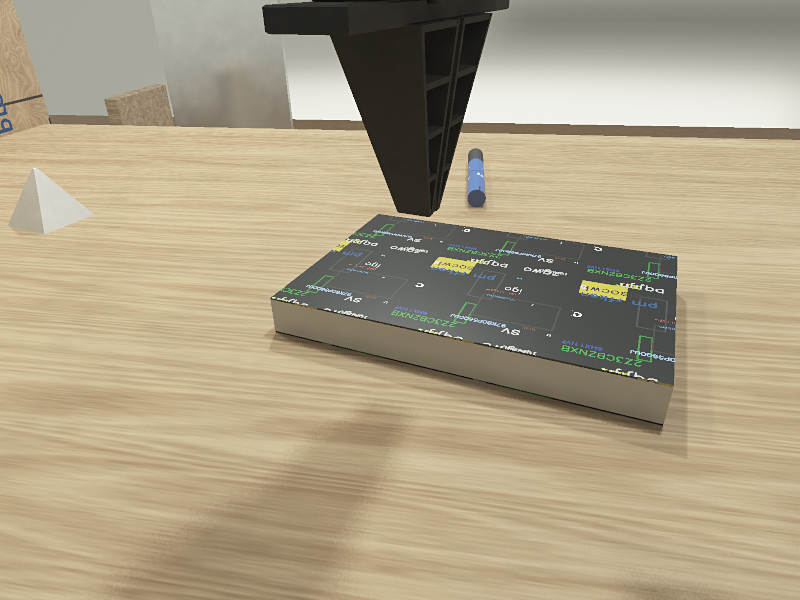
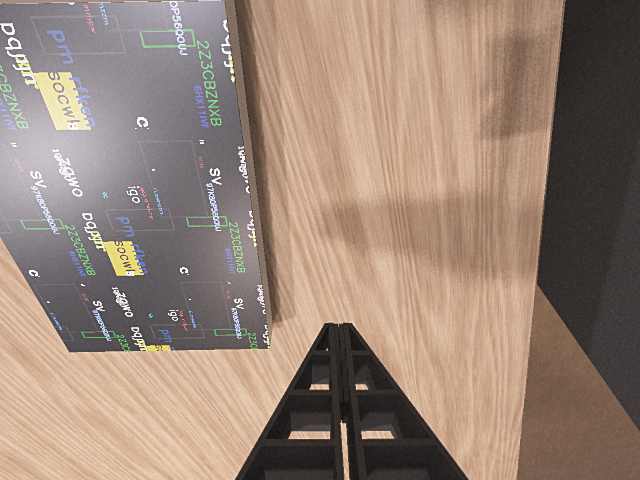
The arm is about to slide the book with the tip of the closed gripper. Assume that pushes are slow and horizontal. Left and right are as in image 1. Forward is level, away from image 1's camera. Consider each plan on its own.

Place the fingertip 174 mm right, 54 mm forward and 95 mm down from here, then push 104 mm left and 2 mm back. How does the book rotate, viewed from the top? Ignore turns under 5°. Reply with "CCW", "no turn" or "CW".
CW

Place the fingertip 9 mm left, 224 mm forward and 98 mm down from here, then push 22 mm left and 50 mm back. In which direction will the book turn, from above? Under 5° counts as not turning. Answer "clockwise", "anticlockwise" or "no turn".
anticlockwise

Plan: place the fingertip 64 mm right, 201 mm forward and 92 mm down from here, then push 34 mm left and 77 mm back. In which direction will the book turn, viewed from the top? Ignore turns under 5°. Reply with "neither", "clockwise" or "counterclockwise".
counterclockwise

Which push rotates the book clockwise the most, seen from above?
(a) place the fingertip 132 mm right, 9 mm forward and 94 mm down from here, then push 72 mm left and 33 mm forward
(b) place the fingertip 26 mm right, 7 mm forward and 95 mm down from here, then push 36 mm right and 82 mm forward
(a)

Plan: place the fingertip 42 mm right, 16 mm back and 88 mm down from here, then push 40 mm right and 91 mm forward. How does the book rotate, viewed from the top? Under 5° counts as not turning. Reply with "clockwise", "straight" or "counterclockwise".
counterclockwise

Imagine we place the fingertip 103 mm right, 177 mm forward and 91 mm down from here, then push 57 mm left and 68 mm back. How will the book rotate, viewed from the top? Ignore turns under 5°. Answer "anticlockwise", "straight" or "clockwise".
straight

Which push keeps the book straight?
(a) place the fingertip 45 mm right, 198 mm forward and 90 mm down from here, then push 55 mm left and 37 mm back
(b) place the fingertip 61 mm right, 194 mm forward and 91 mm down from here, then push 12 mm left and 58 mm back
(b)

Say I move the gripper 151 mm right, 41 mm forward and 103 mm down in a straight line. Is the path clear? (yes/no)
no
